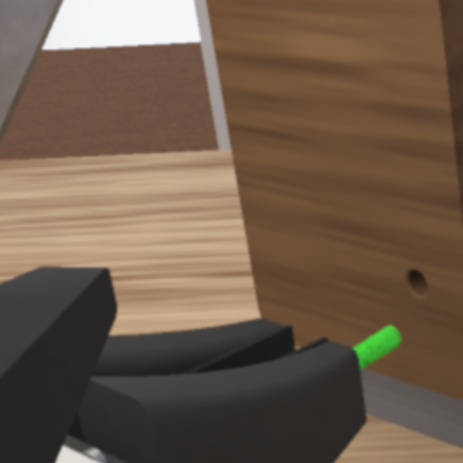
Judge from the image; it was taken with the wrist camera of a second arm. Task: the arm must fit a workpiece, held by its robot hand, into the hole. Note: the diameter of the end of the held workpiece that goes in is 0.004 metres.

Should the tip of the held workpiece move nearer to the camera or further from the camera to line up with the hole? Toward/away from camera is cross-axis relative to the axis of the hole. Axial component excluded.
Nearer
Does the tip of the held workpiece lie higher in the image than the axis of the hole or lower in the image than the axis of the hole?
Lower
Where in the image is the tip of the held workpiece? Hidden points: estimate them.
(393, 335)
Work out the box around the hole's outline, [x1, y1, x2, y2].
[406, 271, 426, 296]
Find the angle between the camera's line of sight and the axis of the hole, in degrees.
51
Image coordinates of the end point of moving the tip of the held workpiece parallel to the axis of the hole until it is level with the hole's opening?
(419, 322)
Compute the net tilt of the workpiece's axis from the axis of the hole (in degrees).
5
